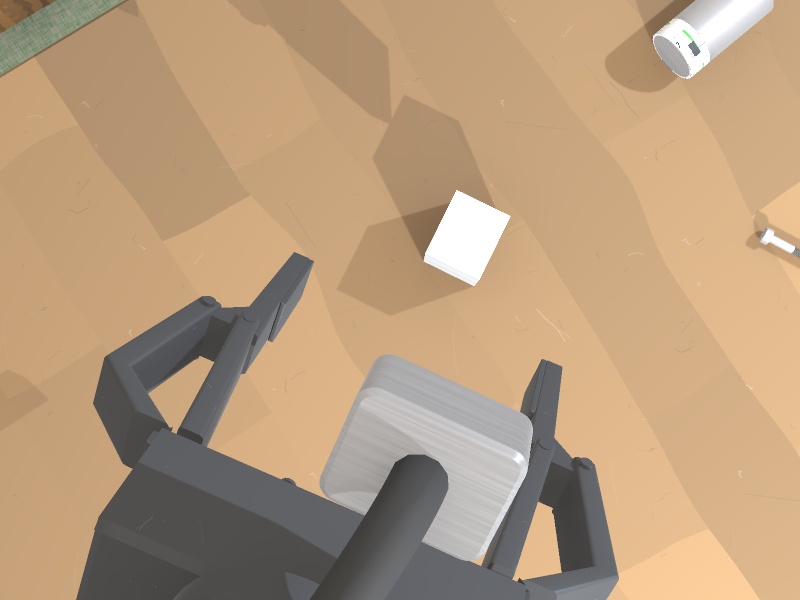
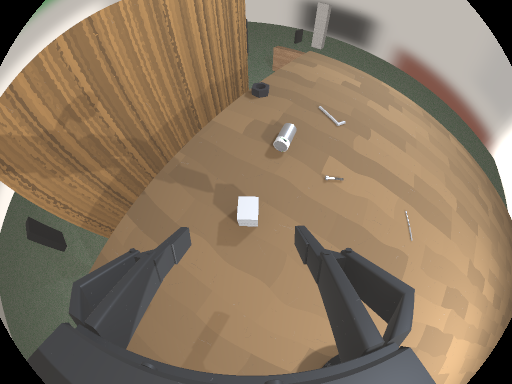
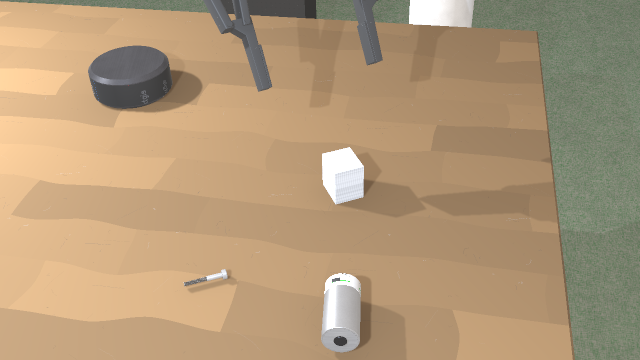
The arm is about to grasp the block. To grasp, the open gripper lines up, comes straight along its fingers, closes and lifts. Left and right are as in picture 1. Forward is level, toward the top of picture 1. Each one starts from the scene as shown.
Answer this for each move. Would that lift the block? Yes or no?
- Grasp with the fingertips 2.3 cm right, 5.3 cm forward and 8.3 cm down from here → Yes
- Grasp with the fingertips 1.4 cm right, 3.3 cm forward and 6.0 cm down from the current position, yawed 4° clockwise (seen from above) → Yes
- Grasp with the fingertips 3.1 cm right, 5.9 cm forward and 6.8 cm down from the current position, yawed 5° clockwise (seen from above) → Yes
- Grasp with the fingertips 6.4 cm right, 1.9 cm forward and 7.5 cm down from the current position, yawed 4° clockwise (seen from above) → No
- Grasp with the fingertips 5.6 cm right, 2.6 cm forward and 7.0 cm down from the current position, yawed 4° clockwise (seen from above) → No
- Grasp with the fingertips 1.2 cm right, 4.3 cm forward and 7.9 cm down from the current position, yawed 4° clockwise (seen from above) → Yes
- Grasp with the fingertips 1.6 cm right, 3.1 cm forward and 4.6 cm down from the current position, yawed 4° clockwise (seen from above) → No
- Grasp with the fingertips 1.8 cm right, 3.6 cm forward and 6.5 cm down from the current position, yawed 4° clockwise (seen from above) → Yes
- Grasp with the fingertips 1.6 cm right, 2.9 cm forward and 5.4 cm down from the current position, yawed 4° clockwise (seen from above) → No
